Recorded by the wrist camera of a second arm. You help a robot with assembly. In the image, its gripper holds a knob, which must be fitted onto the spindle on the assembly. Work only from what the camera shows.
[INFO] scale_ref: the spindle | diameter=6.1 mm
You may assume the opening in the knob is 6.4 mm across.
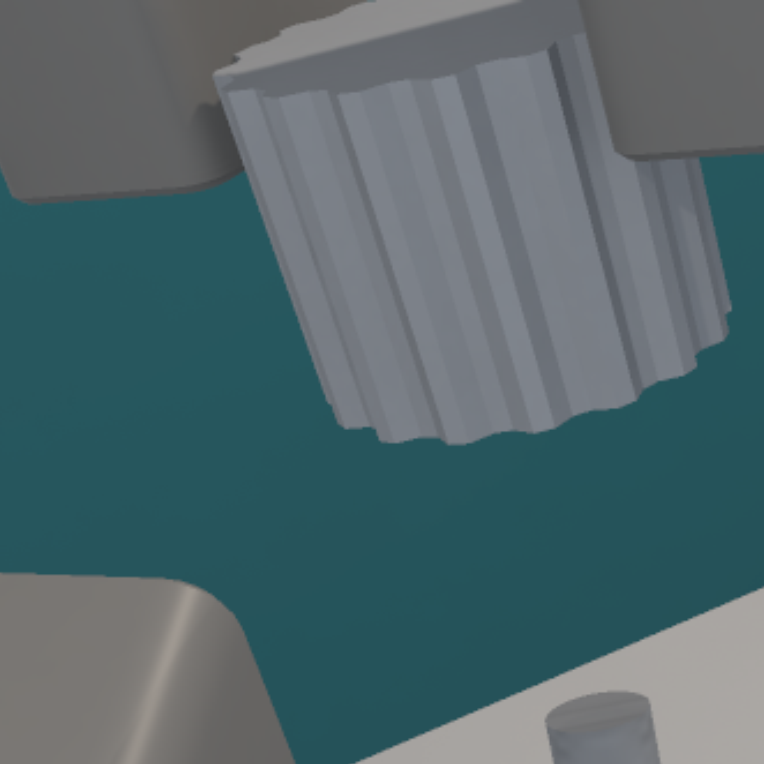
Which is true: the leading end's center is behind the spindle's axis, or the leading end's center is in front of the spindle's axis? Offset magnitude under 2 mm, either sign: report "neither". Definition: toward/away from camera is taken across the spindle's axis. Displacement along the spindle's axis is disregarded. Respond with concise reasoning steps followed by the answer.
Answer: Leading end at (531, 352), spindle at (597, 711)
Gap along the axis ≈ 21.1 mm
Pushed straight on, it lands at (599, 711)
Its miss has a component of 0.1 px away from the viewer
Scale that way ≈ 6.09 px/mm
Offset = 0.1 / 6.09 = 0.0 mm
=> neither
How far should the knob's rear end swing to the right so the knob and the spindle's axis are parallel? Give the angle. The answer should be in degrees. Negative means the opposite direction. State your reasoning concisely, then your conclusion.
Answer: Leading end at (531, 352)
10 mm back along its center line: (480, 171)
If it were straight, that would be at (496, 162)
The difference has a component of 16.9 px to the left
At about 19.65 px/mm, that's 16.9 / 19.65 = 0.9 mm
Its rear end leans asin(0.9 / 10) = 5° that way, so its leading end points to the right
=> 5
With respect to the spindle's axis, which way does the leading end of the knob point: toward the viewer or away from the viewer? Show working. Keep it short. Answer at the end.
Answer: If it were straight, the knob would be seen about 80° from end-on
It's seen about 70° from end-on
Its rear end leans 80 - 70 = 10° toward the viewer, so its leading end points away from the viewer
=> away
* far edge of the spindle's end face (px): (594, 693)
